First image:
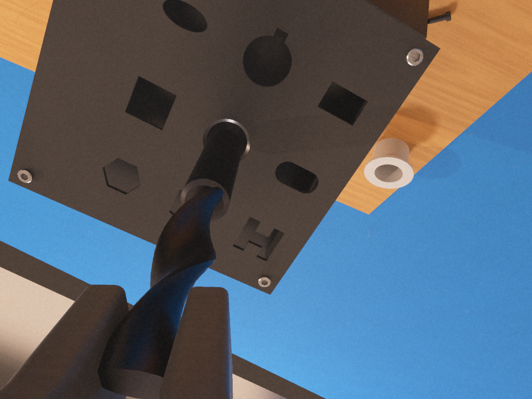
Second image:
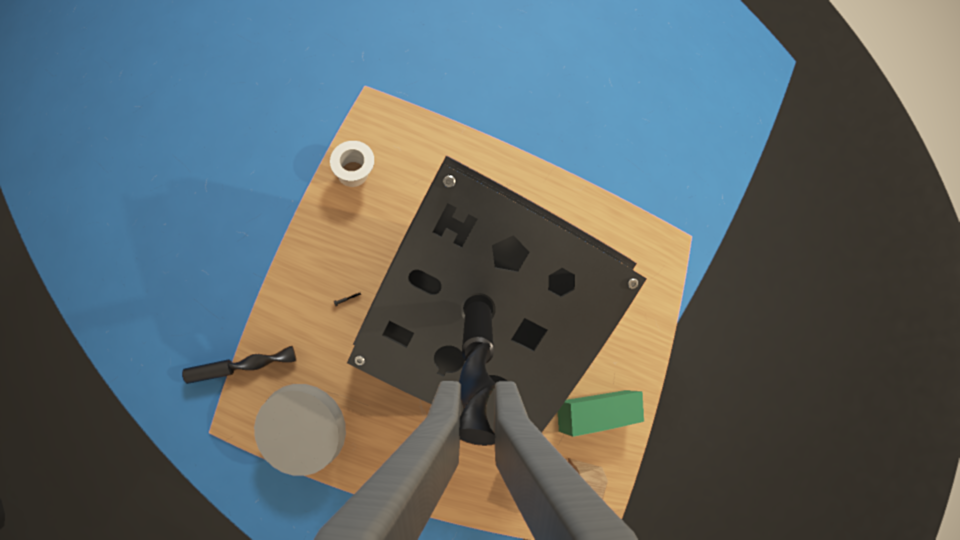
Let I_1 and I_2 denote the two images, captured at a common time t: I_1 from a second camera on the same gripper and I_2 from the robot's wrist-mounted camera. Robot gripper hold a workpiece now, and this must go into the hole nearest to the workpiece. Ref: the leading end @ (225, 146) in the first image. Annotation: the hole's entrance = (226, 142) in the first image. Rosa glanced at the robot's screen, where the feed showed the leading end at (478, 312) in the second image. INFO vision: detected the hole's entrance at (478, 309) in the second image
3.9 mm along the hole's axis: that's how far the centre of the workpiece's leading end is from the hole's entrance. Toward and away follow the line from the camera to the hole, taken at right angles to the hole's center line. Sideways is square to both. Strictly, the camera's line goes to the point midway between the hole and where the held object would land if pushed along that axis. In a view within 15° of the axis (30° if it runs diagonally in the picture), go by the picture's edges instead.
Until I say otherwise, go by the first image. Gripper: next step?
It's lined up and straight, so slide it straight in.
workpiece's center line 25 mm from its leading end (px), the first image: (213, 176)
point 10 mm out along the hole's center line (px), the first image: (222, 152)
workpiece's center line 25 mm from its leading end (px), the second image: (477, 335)
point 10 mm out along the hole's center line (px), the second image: (478, 317)
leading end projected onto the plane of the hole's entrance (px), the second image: (478, 309)
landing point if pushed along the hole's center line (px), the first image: (226, 142)
